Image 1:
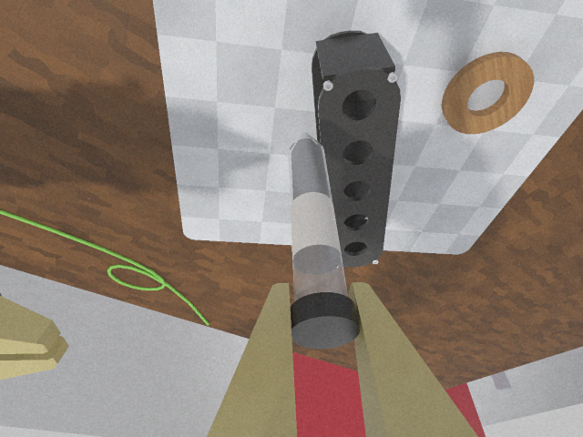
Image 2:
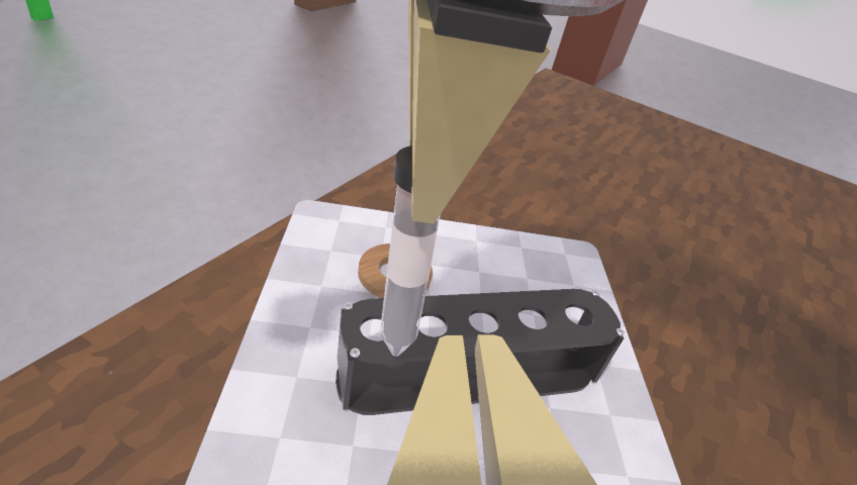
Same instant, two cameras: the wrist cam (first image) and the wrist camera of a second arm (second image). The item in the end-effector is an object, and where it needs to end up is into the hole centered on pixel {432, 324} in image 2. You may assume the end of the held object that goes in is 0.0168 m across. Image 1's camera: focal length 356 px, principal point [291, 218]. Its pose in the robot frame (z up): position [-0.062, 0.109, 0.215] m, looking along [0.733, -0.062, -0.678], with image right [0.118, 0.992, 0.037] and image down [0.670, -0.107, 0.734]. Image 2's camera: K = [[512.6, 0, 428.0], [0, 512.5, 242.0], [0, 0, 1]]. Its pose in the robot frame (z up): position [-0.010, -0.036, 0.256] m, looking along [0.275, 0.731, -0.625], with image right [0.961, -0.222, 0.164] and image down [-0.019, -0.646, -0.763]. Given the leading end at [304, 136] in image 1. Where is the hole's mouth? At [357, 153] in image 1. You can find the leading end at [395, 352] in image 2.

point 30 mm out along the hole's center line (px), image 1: [367, 188]
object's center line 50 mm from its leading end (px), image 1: [311, 205]
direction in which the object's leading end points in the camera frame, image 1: [-0.03, -0.71, 0.70]
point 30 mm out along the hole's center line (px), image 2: [442, 284]
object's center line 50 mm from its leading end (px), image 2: [407, 275]
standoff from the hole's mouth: 17 mm
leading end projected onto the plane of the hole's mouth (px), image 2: [391, 374]
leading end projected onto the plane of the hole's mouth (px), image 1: [302, 117]
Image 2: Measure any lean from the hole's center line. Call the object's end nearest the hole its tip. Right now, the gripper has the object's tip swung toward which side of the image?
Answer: Right
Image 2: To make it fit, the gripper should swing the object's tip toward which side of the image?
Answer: Left
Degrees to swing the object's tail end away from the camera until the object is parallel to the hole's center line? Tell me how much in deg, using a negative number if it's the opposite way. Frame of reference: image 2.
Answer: +1
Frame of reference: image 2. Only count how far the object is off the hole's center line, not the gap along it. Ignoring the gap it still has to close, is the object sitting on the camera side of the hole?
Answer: Yes
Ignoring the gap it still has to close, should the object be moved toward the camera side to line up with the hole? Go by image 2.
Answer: No
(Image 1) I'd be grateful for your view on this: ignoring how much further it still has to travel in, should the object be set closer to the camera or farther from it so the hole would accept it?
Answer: farther
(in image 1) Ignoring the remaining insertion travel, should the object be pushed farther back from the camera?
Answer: Yes.
